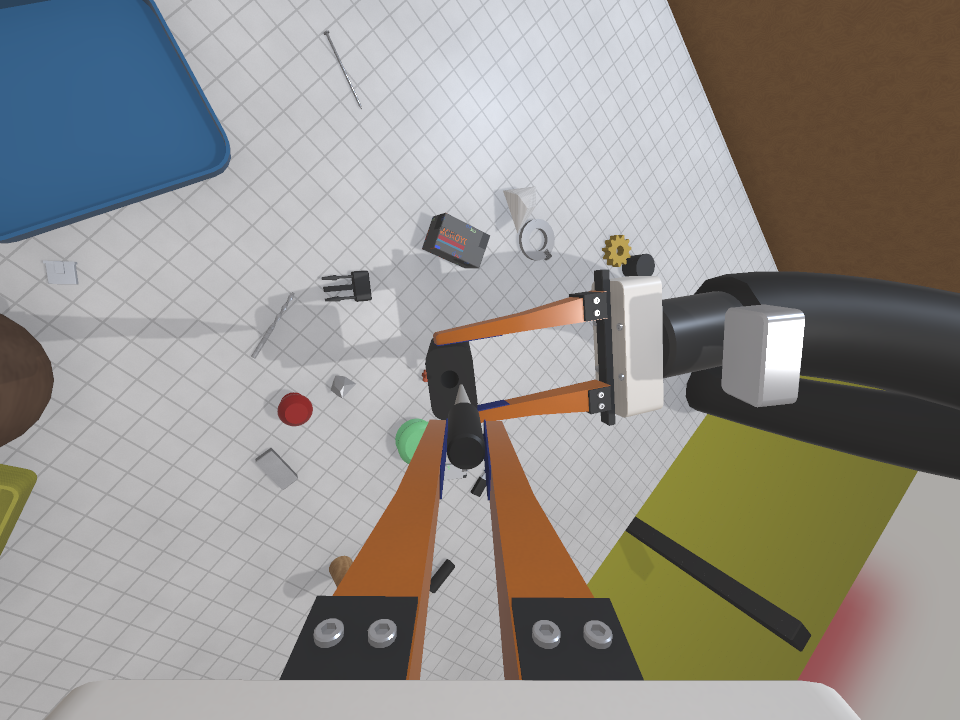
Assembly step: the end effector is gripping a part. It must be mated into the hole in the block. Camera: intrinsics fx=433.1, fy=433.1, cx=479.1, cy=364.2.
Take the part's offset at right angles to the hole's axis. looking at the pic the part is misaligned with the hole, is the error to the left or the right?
to the right
